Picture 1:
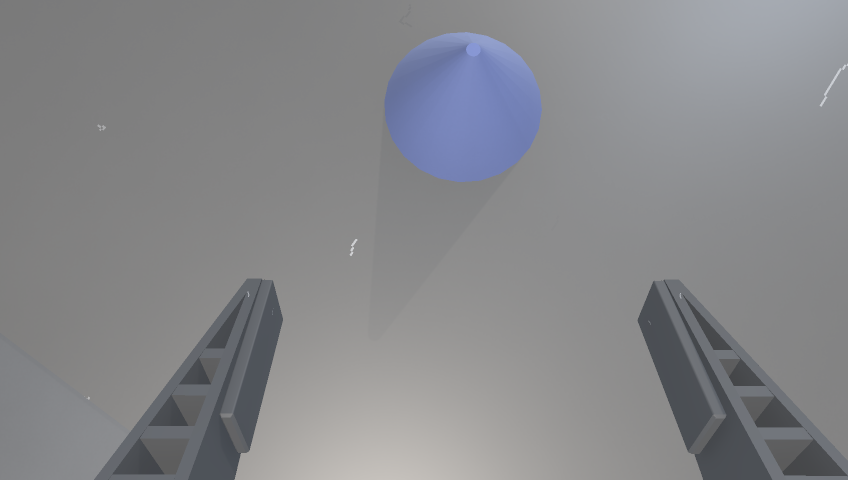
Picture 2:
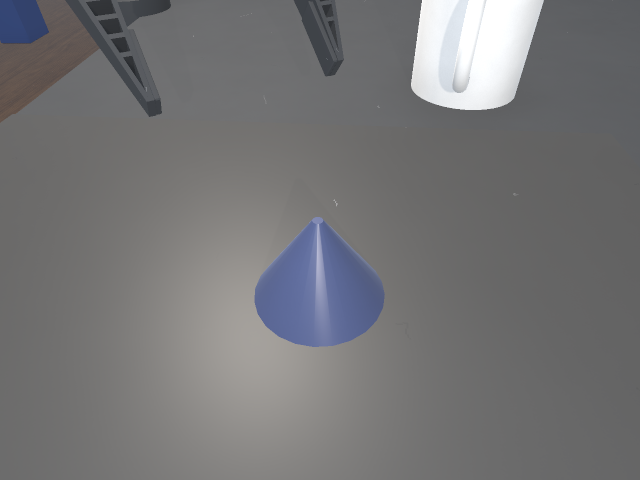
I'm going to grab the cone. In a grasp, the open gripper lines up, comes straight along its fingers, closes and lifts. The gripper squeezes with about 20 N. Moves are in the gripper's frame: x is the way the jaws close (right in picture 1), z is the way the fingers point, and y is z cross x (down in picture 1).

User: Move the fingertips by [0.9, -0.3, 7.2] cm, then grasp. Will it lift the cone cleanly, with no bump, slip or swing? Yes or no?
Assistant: No

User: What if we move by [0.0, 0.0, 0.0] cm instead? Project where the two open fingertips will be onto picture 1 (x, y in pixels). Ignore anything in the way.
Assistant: [278, 298] and [644, 299]
